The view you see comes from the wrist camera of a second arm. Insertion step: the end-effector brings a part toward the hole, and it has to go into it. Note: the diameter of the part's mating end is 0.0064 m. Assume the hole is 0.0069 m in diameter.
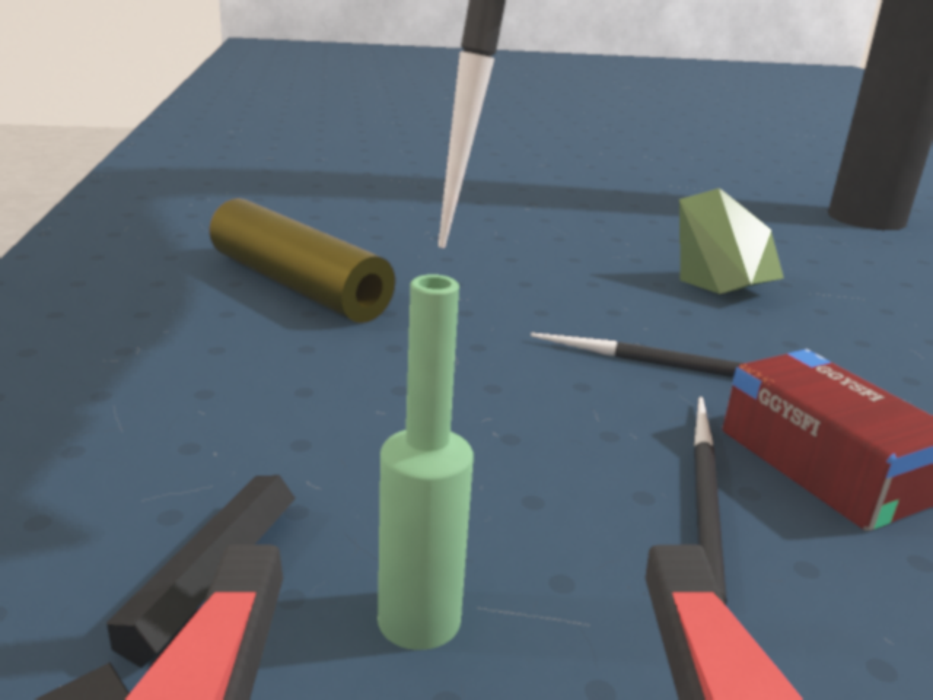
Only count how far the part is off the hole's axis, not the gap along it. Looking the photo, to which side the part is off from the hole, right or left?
Right
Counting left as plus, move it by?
1.0 mm
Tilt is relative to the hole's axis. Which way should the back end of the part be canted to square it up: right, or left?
It should be canted left.
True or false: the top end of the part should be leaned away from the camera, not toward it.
False
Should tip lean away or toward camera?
away
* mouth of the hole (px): (434, 283)
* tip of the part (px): (441, 246)
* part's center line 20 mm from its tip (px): (460, 145)
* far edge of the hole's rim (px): (435, 276)
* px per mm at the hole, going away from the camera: 1.8
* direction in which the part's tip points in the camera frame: [-0.19, 0.93, 0.32]
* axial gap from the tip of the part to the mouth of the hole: 8.0 mm
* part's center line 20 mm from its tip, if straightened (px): (446, 146)
